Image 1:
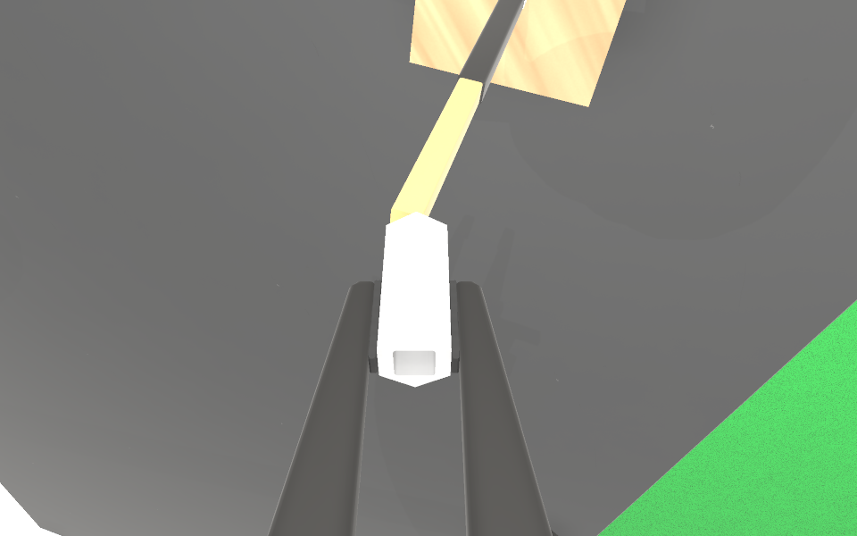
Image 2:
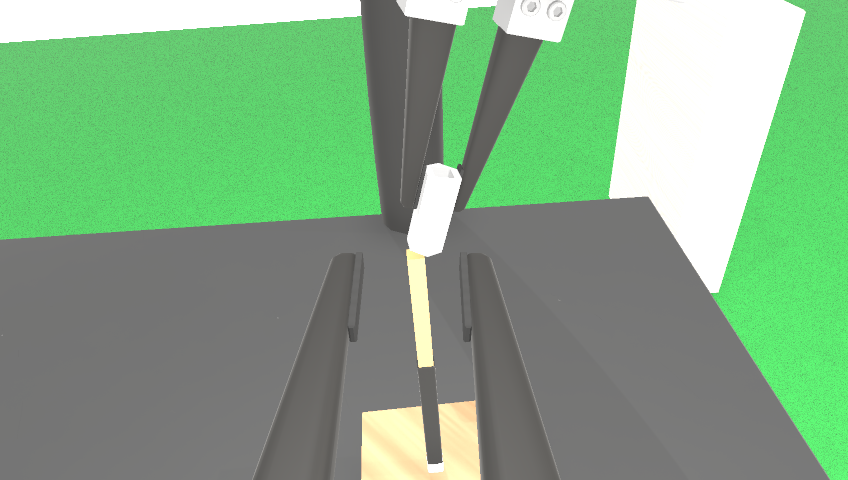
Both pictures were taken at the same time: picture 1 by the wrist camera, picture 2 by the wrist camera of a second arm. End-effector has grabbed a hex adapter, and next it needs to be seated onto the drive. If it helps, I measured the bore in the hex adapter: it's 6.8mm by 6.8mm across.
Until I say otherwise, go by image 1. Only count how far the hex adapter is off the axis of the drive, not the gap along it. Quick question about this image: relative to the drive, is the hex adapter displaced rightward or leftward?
It's displaced rightward.
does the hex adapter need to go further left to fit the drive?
yes
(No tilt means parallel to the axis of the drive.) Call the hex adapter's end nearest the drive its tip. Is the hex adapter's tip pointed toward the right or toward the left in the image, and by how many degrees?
Toward the left, 15°
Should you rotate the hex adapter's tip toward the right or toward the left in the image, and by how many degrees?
Toward the right, 15°
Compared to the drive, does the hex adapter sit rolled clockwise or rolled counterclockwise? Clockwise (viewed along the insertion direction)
counterclockwise
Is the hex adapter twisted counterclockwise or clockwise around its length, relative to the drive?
counterclockwise
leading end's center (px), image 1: (417, 237)
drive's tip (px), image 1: (405, 224)
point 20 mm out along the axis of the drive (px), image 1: (371, 294)
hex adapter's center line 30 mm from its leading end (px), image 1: (414, 362)
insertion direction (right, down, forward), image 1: [0.27, -0.68, 0.68]
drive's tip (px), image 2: (415, 253)
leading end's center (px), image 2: (424, 246)
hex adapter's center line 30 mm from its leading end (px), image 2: (442, 172)
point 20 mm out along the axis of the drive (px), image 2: (410, 207)
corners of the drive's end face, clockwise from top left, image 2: (406, 249), (423, 247), (424, 258), (407, 260)
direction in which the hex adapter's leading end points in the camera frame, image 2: [-0.21, 0.82, 0.54]
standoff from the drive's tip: 2.9 mm
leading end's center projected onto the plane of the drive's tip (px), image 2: (424, 252)
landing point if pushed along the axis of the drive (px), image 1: (421, 228)
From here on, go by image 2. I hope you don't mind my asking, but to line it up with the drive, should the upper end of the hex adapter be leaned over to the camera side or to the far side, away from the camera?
Camera side
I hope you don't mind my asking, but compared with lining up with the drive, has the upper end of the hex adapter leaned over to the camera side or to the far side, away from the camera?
Far side
